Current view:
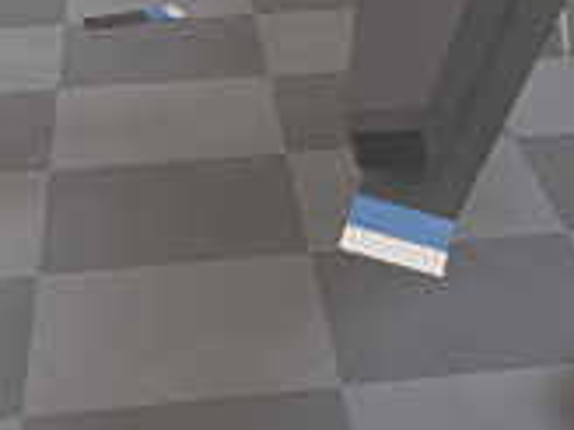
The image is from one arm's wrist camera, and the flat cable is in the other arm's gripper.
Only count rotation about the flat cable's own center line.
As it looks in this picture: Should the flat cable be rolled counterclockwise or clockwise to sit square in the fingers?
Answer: Counterclockwise

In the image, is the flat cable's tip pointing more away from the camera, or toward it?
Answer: Toward

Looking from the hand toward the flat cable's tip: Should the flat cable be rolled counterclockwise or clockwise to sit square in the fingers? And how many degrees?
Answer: Clockwise, 23.9°

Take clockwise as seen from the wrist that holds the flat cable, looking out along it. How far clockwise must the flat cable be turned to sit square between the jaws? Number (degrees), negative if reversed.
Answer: 23.9
